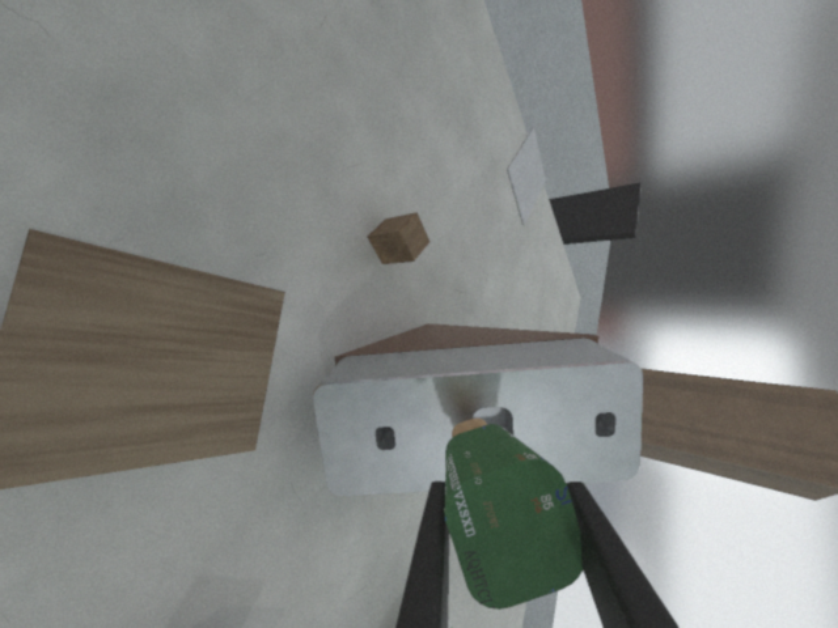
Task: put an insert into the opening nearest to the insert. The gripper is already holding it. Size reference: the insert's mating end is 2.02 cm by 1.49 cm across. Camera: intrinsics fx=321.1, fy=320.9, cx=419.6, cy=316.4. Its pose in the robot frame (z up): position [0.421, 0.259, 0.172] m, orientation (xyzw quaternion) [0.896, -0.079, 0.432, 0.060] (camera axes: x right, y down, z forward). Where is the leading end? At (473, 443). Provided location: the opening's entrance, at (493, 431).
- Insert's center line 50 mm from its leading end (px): (515, 533)
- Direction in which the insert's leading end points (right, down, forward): [-0.04, -0.06, 1.00]
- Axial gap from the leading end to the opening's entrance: 9.6 mm
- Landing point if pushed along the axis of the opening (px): (470, 430)
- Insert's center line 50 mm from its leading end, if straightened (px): (498, 556)
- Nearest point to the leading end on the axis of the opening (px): (497, 444)
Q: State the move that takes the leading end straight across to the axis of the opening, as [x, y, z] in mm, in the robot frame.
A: [5.7, -1.2, 7.9]
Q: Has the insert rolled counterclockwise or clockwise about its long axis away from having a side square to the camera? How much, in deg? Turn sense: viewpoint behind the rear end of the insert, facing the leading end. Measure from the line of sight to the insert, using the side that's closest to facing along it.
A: Clockwise, 7.6°
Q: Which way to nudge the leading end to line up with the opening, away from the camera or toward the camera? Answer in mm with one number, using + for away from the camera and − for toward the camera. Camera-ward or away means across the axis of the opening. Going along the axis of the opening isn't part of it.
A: +3.1
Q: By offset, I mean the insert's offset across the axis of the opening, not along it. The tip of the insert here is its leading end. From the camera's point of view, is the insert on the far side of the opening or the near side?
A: The near side
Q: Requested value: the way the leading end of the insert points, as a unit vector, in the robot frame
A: [0.75, -0.12, -0.65]
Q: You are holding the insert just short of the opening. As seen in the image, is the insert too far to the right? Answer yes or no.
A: No
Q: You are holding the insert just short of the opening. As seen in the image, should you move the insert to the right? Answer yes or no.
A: Yes
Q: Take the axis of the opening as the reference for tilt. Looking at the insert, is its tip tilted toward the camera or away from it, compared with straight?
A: away
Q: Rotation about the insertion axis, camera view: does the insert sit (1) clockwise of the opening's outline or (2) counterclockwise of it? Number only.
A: 2
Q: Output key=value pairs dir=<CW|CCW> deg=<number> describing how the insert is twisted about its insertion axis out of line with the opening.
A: dir=CCW deg=12.2
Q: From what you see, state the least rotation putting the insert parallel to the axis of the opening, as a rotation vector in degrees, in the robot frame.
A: [4, -5, 5]
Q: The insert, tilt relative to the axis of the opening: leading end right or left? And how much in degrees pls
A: Left, 6.5°
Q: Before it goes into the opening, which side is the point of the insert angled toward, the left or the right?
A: It's angled toward the left.
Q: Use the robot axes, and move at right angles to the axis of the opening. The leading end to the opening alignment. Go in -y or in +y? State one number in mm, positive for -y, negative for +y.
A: +1.2
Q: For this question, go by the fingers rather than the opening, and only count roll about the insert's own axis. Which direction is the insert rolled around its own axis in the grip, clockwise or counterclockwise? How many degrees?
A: Counterclockwise, 13.3°
